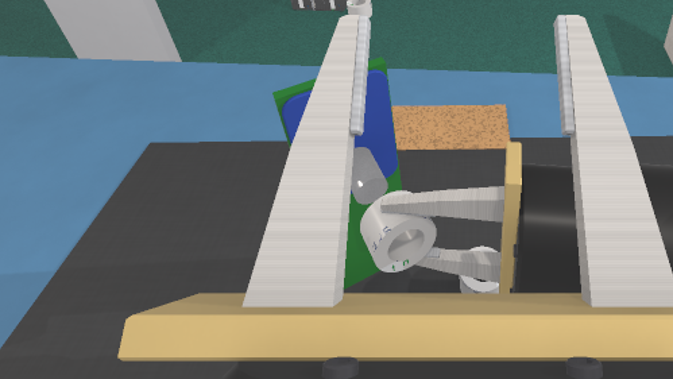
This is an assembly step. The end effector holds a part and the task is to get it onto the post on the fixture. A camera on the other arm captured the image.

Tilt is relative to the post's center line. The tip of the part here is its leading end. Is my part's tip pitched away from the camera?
Yes.

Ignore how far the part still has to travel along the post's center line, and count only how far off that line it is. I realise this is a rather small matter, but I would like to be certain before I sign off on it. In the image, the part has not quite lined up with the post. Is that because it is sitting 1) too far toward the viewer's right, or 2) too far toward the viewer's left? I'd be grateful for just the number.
1
